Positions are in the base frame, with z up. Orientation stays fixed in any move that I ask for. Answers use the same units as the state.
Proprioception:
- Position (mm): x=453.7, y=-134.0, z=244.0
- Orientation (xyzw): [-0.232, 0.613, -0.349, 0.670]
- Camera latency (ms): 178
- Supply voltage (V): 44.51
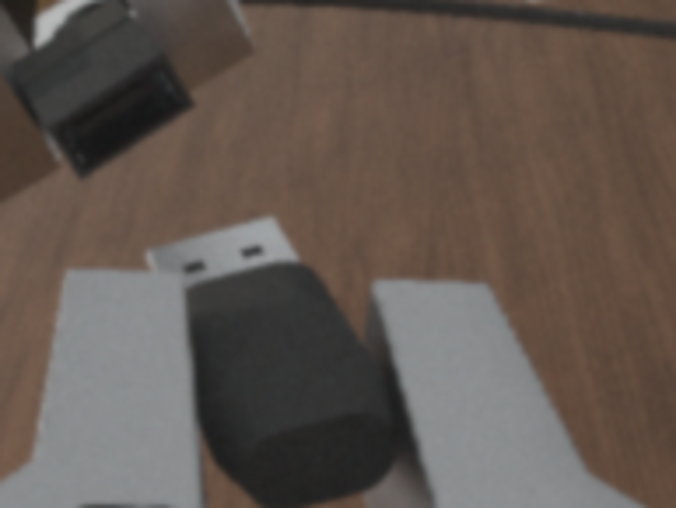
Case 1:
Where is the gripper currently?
x=453.7, y=-134.0, z=244.0

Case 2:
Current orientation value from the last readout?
[-0.232, 0.613, -0.349, 0.670]

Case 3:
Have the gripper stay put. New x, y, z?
x=453.7, y=-134.0, z=244.0
